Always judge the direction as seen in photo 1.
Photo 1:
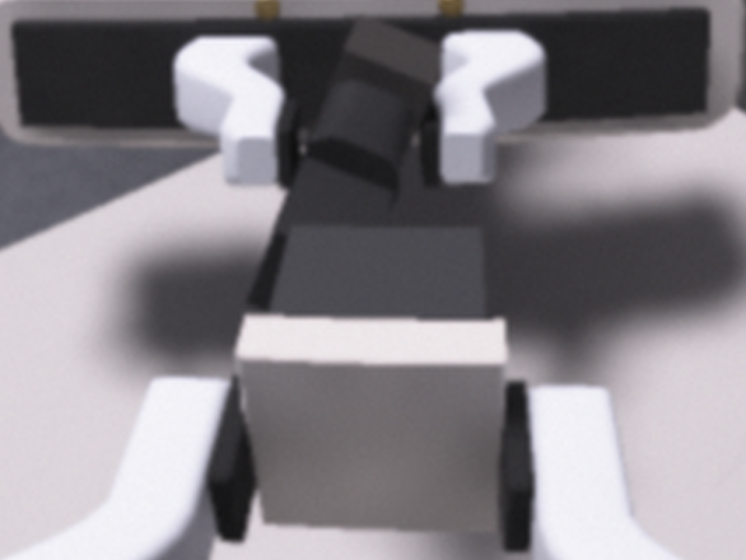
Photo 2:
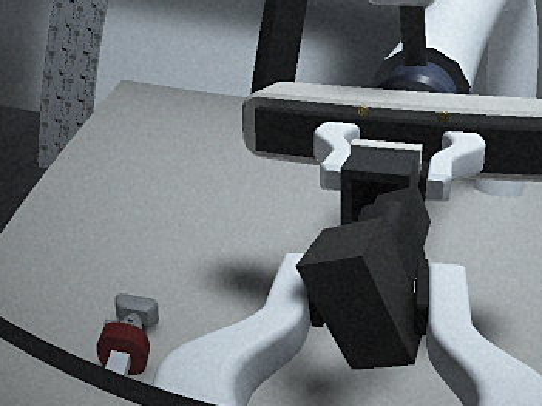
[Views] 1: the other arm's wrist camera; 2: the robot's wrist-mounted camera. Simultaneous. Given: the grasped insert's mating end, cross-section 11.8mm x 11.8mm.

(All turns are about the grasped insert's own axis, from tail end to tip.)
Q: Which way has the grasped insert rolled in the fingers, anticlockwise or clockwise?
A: Clockwise
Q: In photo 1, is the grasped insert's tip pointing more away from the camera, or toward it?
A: Toward
